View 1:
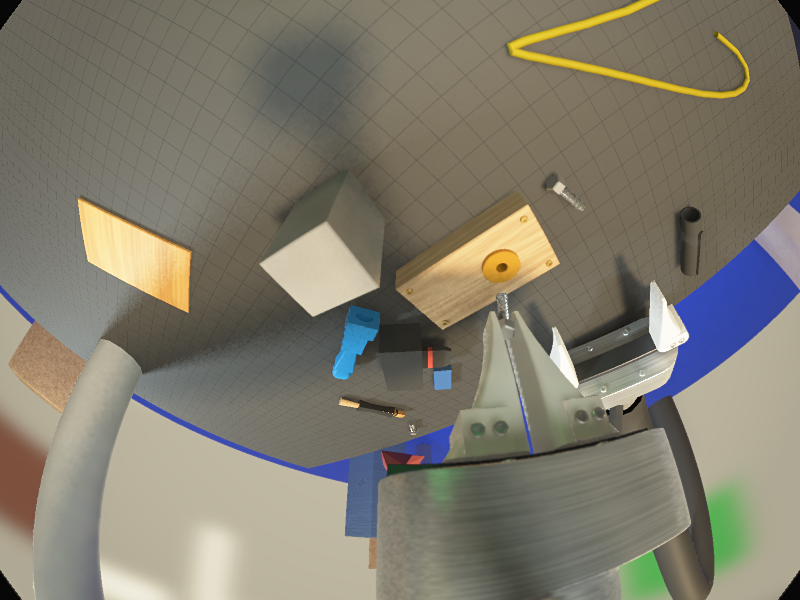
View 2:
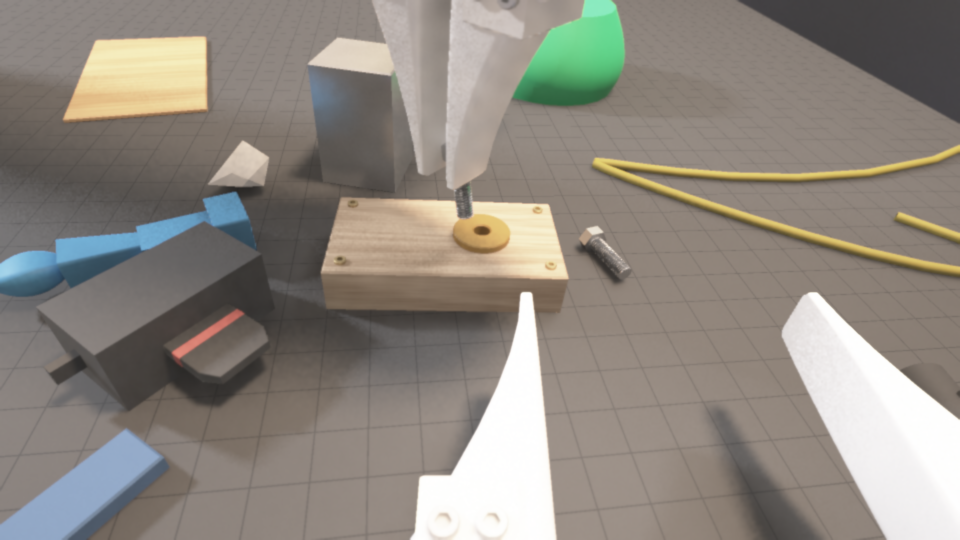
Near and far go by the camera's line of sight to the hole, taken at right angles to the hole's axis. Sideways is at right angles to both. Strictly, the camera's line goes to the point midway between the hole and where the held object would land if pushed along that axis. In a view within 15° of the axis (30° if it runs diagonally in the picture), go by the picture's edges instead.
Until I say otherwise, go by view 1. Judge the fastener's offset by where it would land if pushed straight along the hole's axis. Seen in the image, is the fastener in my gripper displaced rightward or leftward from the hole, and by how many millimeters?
Leftward, 5.4 mm

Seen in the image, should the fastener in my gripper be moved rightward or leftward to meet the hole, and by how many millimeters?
Rightward, 5.4 mm

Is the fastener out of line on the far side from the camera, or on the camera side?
On the far side from the camera, 8.0 mm.

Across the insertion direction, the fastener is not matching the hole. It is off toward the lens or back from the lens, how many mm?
Back from the lens, 8.0 mm.

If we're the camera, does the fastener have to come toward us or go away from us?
toward us

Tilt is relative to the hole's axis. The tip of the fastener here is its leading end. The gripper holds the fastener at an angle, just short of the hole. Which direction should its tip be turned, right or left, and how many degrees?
Left, 9.4 degrees

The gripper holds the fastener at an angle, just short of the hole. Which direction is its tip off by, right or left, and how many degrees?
Right, 9.4 degrees

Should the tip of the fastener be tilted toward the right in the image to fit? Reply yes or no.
no
